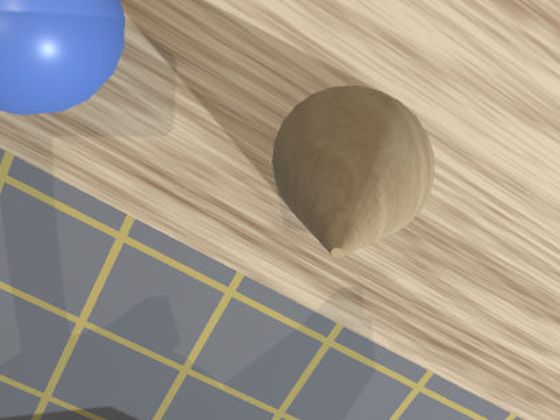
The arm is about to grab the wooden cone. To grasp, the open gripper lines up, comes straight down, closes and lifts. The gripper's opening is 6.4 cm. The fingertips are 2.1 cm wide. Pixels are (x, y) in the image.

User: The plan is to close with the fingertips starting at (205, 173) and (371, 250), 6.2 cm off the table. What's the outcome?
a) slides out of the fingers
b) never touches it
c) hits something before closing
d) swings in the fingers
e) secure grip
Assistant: e
